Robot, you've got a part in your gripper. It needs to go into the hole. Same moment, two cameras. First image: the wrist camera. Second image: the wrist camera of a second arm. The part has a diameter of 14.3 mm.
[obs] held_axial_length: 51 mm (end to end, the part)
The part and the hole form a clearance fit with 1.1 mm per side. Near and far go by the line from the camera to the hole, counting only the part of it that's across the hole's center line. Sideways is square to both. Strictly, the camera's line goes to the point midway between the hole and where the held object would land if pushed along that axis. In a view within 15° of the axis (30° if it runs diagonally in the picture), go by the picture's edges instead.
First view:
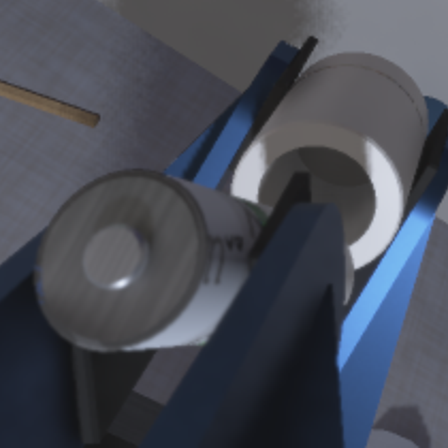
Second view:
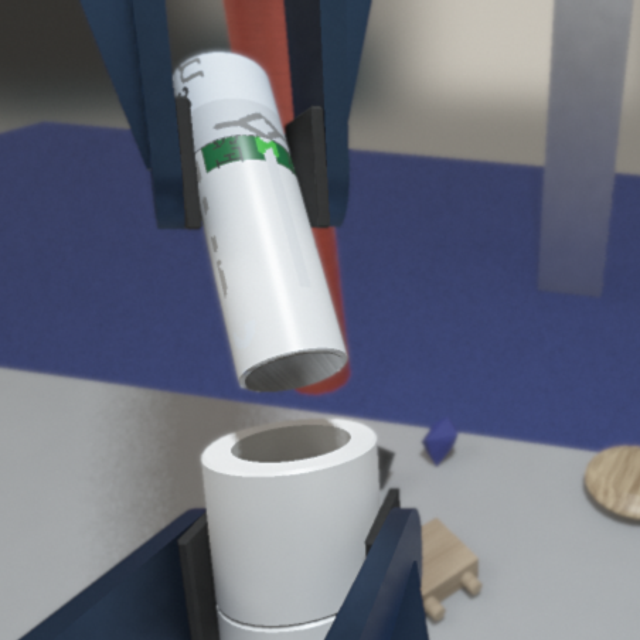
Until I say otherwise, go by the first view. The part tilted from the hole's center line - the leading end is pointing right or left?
Right

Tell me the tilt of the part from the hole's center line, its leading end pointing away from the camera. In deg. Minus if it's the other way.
30

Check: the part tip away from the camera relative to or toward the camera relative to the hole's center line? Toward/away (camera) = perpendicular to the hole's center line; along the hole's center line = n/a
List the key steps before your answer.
The first view: leading end at (300, 277), hole at (317, 200)
The second view: leading end at (295, 373), hole at (292, 442)
Let g be the gap along the axis, d the offset away from the first view's camera, and s the offset to the right in the first view
s ≈ 2.3 mm
In the first view it looks 9.4 mm out along the axis: 0.5 g + 0.86 d - 0.01 s = 9.4
In the second view it looks 9.2 mm out along the axis: 0.95 g - 0.3 d - 0.08 s = 9.2
Solving: g = 11.3 mm, d = 4.4 mm
Final answer: Away

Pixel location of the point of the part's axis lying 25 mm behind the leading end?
(230, 269)

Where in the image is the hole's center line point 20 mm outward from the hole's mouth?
(277, 280)

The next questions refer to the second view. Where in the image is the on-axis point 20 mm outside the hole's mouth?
(282, 305)

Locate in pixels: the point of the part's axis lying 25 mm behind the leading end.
(255, 218)

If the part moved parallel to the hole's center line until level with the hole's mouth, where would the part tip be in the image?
(301, 452)

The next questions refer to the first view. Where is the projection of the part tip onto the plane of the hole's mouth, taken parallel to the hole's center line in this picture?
(320, 232)

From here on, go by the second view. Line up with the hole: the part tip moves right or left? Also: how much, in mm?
Left, 1.1 mm
